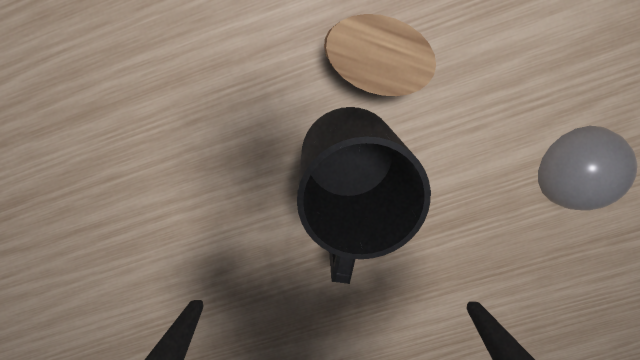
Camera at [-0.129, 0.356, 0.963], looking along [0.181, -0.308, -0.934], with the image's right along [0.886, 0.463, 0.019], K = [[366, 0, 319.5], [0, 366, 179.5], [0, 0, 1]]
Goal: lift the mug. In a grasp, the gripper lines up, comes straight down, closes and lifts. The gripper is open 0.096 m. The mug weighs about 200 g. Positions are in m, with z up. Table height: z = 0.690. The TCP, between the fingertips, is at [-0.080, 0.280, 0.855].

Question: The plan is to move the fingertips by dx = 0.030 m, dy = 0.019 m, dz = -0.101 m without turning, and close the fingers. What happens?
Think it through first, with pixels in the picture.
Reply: Open fingertips: [305, 189] and [459, 191]
Their height above the table: 0.064 m
Way in: a finger hits the mug at [303, 203].
Answer: A finger hits the mug on the way in.
